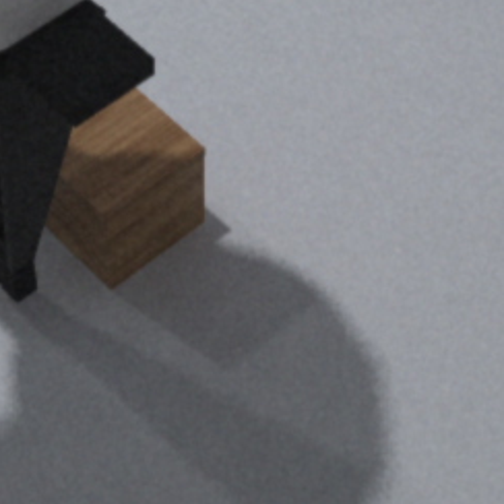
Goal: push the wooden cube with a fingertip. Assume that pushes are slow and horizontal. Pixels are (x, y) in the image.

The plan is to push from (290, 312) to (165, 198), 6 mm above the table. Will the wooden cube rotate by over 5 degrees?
Yes.
